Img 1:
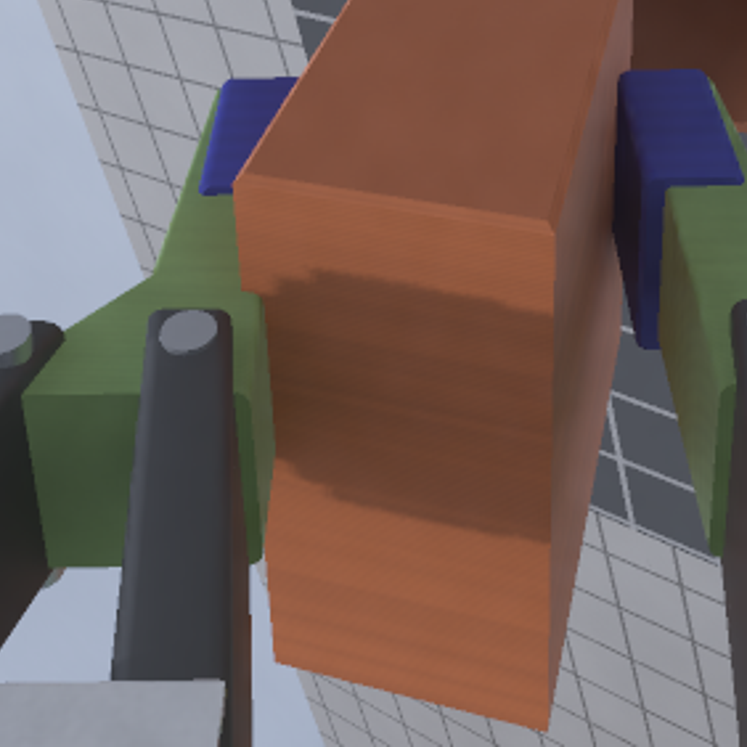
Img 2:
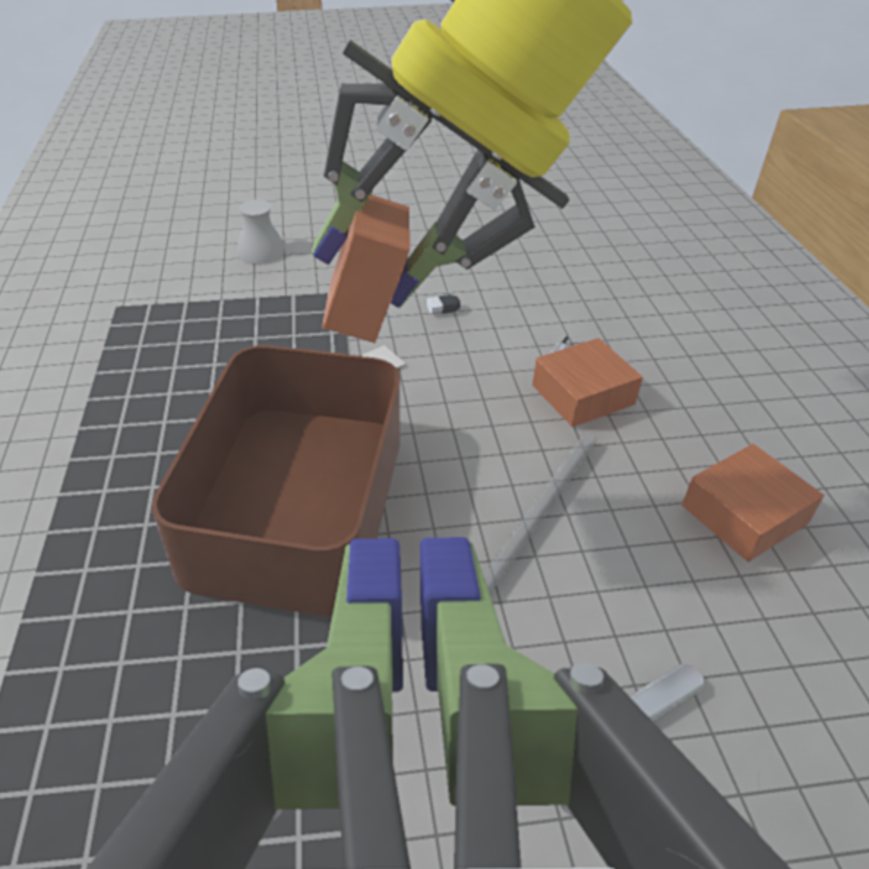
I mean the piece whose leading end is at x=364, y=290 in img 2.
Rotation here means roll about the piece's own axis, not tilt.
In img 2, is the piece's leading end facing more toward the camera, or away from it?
toward
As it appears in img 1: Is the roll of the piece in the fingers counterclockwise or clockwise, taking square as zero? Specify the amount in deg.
16° clockwise
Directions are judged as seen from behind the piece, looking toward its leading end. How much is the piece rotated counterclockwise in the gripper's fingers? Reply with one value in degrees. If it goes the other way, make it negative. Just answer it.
-16
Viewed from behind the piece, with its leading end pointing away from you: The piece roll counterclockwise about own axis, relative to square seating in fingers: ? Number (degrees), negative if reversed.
-16
